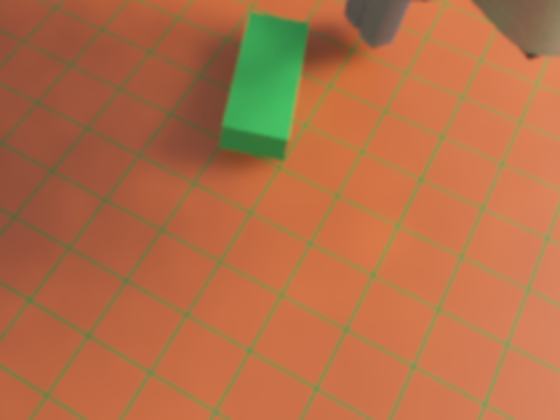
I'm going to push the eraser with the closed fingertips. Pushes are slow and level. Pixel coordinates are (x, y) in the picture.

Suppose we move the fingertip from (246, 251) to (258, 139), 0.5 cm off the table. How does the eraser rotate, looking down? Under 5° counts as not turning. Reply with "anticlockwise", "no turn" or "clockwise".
no turn
